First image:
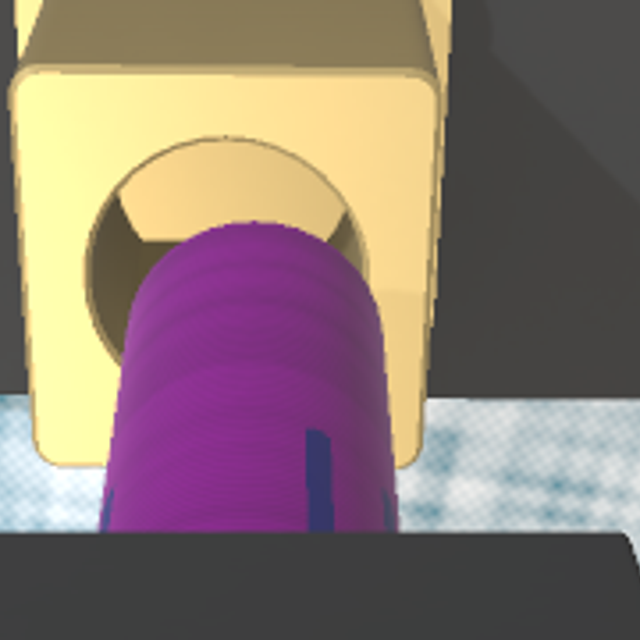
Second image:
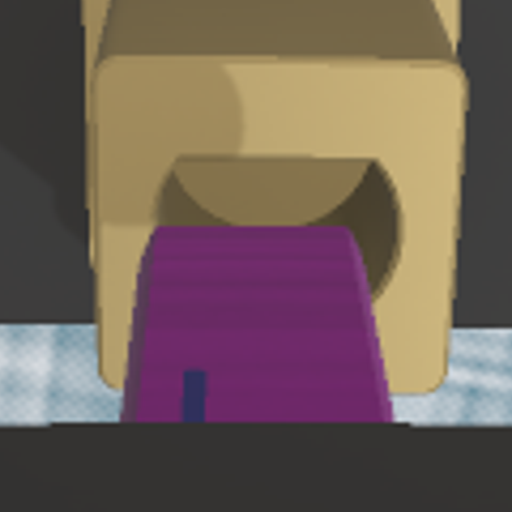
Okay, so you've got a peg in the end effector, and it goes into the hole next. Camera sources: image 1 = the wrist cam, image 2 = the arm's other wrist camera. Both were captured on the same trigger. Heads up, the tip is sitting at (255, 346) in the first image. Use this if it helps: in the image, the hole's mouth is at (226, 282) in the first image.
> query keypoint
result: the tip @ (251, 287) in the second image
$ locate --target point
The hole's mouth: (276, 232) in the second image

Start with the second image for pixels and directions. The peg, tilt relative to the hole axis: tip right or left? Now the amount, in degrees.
0°
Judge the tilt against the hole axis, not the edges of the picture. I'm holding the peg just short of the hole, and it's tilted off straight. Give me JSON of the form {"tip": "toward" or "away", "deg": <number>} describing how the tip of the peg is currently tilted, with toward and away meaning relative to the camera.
{"tip": "away", "deg": 3}
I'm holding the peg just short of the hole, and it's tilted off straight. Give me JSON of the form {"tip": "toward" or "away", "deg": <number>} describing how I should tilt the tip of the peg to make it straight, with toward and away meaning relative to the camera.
{"tip": "toward", "deg": 3}
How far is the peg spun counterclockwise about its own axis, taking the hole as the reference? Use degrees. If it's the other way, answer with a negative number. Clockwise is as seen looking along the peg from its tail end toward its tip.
1
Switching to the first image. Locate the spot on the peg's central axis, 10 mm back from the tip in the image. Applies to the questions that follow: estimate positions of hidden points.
(252, 431)
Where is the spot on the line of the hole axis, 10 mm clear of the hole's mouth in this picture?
(222, 348)
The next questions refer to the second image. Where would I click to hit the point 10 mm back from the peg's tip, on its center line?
(253, 349)
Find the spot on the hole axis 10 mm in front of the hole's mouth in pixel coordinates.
(280, 291)
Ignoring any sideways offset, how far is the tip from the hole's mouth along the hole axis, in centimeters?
0.96 cm
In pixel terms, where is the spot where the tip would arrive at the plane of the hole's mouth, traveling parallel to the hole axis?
(249, 231)
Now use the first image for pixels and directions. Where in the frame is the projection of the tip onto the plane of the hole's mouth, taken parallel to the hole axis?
(256, 283)
